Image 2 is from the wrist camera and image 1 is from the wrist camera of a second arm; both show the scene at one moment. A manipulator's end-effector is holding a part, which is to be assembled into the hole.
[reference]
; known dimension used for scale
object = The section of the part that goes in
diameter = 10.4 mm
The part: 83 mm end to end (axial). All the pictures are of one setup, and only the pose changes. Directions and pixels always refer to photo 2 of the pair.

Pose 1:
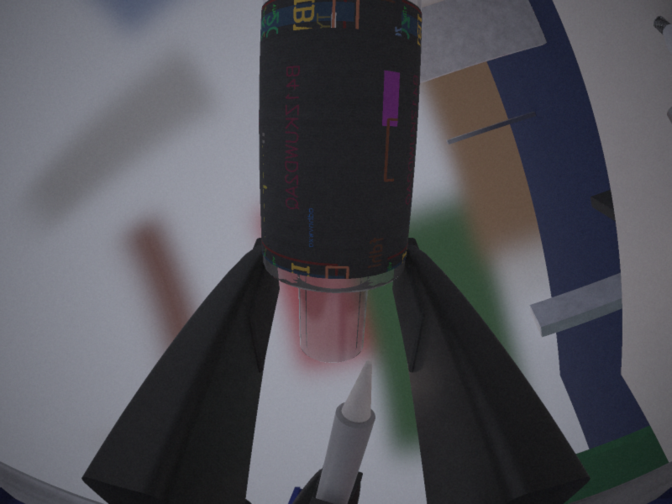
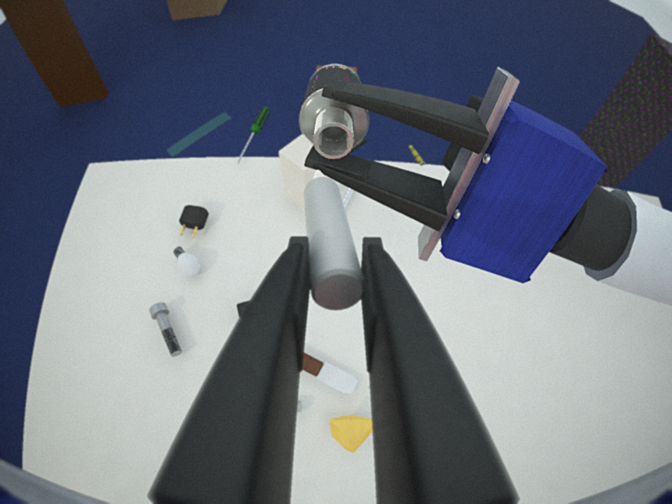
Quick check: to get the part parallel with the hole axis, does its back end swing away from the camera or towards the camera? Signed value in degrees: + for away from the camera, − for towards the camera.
+6
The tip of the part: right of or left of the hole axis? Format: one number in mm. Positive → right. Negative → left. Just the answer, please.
-6.1

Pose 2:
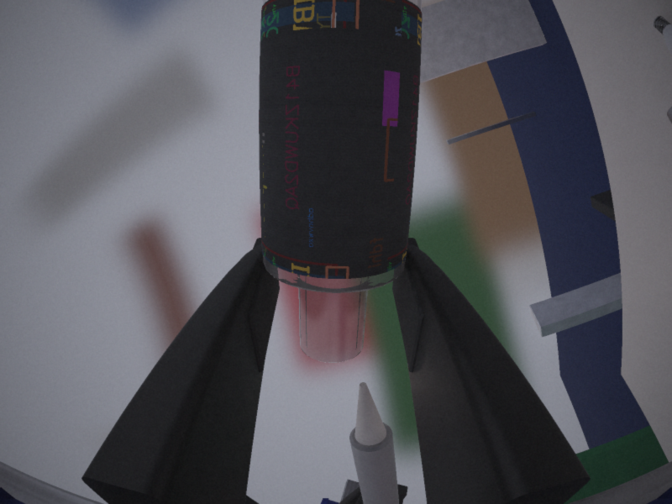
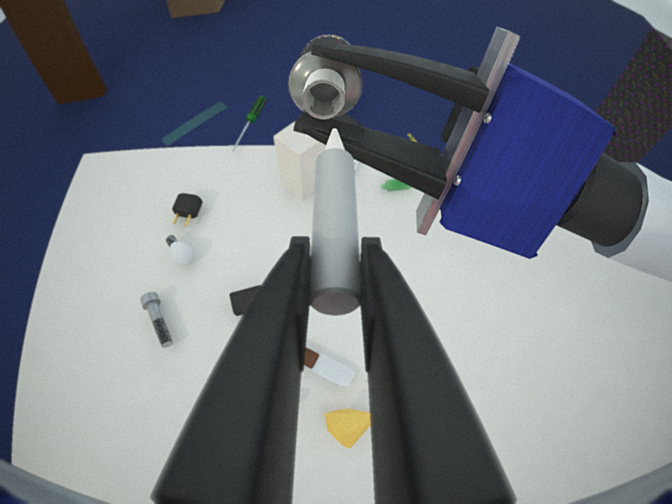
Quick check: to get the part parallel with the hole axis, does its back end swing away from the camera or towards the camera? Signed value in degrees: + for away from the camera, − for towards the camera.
-11
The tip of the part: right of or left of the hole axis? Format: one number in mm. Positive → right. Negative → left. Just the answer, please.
+5.6

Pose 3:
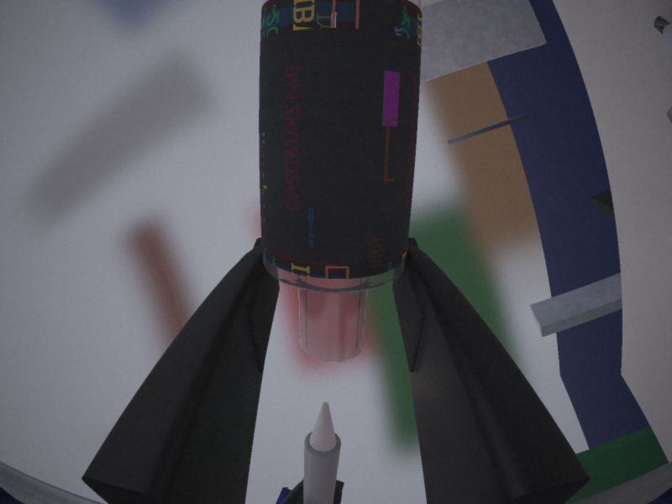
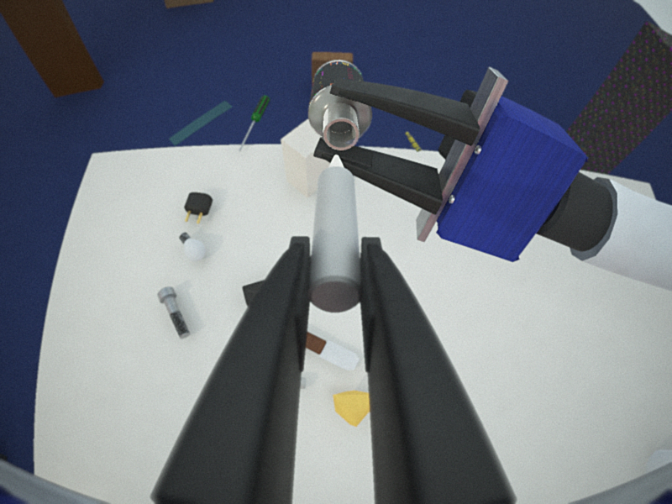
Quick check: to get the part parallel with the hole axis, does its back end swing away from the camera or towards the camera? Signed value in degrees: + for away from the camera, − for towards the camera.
+3
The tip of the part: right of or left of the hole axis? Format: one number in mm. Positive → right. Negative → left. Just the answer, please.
-2.8

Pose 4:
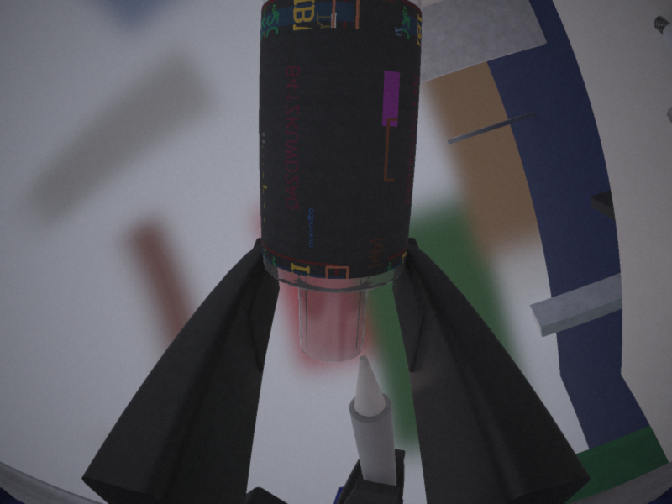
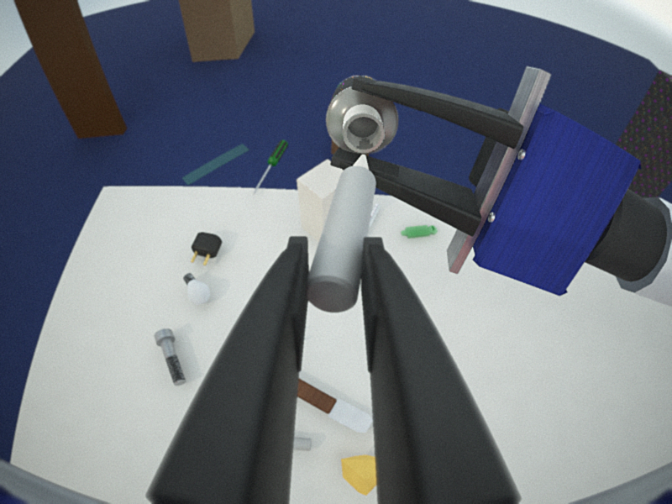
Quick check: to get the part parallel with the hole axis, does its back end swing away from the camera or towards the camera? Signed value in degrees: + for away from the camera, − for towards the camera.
-8
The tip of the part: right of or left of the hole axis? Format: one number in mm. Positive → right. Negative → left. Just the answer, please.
-1.1

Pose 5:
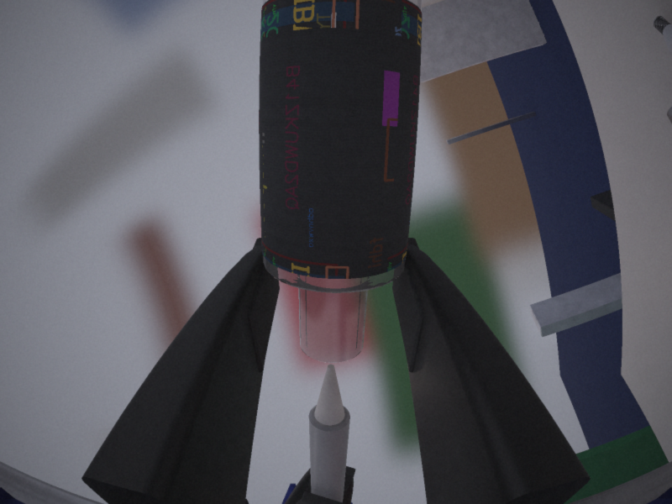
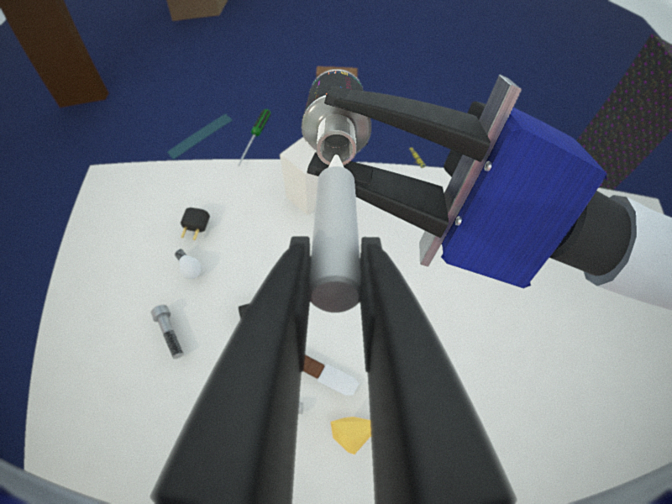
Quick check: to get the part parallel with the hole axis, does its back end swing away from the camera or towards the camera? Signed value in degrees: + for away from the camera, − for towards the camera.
0
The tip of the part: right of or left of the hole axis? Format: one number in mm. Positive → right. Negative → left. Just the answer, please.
0.0
